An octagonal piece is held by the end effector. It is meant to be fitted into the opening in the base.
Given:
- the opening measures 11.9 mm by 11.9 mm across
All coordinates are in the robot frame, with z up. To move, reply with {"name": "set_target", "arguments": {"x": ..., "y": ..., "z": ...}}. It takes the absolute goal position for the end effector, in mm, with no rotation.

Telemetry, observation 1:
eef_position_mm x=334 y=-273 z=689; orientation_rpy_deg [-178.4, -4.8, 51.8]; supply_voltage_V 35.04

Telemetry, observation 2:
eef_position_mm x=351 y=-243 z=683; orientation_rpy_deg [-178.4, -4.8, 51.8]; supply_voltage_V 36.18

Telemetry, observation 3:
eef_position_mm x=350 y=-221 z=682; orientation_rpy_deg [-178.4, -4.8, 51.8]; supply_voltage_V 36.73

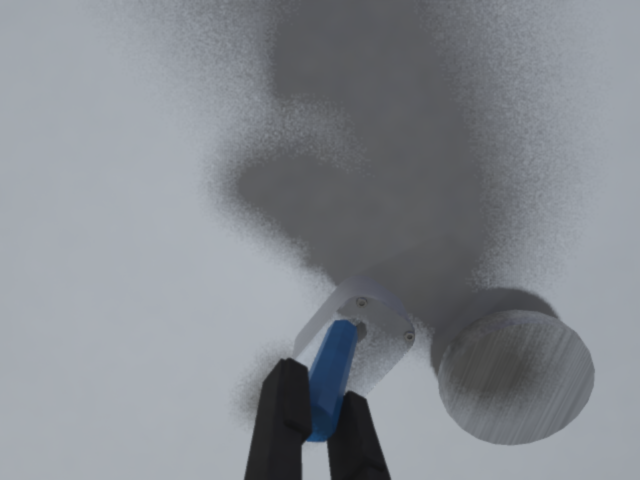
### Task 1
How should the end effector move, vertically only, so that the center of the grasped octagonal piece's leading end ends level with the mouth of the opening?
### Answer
{"name": "set_target", "arguments": {"x": 350, "y": -221, "z": 662}}
